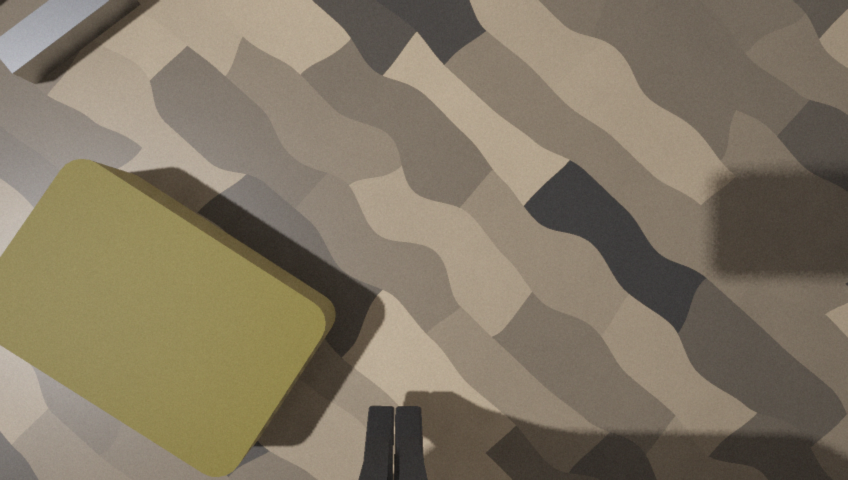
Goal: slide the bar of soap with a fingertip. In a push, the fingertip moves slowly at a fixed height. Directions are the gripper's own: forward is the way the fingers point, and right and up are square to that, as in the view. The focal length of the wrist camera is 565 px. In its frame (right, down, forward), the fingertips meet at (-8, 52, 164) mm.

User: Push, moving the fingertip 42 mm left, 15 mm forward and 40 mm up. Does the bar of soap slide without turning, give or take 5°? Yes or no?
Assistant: No

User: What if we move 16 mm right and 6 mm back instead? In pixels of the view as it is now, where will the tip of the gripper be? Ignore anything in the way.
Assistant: (452, 434)
